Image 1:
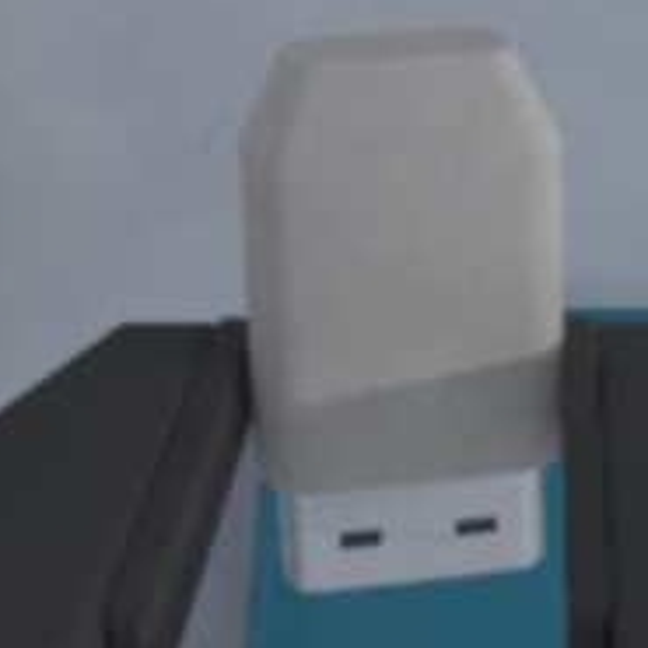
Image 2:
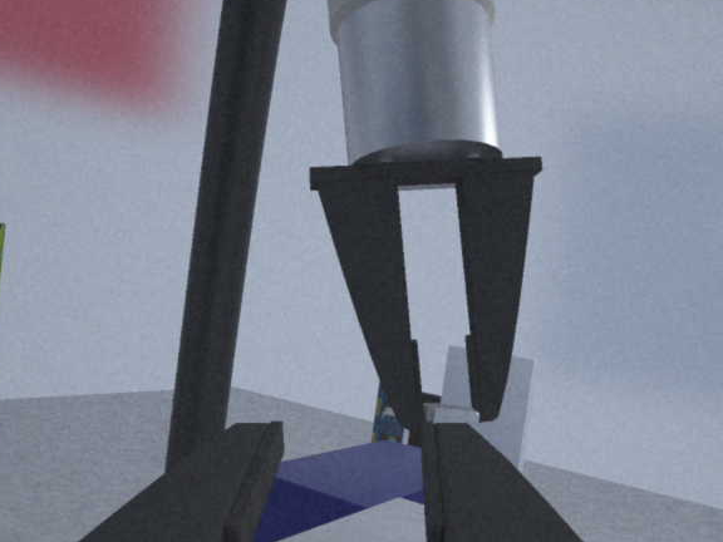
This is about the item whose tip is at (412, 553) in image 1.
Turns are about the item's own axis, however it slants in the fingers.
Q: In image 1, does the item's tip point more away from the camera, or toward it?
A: Away
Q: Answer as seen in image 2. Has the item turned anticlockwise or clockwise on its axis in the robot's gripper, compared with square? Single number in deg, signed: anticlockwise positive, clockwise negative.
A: -12
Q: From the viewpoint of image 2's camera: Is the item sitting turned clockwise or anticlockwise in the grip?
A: Clockwise
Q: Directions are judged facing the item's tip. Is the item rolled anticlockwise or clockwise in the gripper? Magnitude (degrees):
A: 12° clockwise
